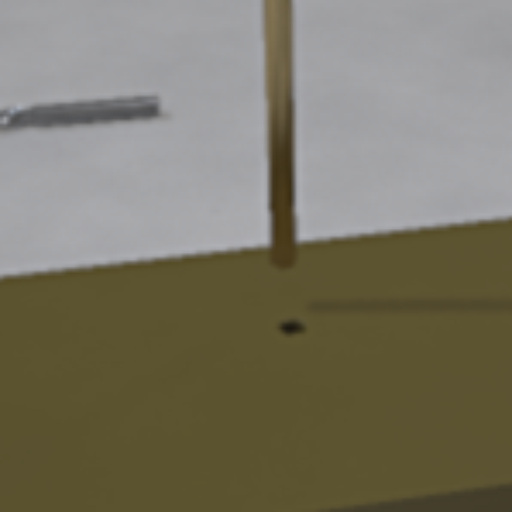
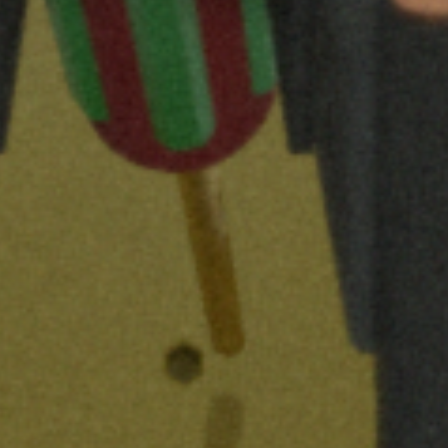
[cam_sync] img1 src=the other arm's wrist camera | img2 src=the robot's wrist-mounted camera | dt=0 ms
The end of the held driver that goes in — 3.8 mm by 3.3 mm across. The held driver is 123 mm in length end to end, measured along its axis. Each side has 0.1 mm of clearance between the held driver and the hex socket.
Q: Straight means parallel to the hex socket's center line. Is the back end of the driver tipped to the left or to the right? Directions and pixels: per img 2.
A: left
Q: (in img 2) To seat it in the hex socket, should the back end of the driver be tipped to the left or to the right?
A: right
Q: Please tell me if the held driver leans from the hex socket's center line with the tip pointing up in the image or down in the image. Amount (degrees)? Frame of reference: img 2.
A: down, 2°
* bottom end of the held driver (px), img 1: x=283, y=263
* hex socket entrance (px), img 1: x=292, y=326
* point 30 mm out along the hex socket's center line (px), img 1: x=292, y=125
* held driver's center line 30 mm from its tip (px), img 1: x=279, y=68
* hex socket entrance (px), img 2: x=183, y=362
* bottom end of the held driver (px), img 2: x=228, y=340
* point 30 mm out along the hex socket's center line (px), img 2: x=187, y=277
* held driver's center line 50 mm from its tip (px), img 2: x=194, y=159
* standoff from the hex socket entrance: 7.4 mm
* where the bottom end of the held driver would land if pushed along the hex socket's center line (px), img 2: x=226, y=360
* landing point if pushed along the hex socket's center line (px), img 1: x=283, y=309
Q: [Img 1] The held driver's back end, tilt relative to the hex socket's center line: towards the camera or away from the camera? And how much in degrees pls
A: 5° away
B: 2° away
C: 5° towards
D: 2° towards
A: C
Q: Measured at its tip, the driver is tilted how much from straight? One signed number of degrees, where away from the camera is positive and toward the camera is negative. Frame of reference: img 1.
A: +5°
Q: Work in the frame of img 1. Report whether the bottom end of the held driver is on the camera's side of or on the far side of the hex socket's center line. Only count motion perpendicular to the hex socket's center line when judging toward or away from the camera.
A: far side
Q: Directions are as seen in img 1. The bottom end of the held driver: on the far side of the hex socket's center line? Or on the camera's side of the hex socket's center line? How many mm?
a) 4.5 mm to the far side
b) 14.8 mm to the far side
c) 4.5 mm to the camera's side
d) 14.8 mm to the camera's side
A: a
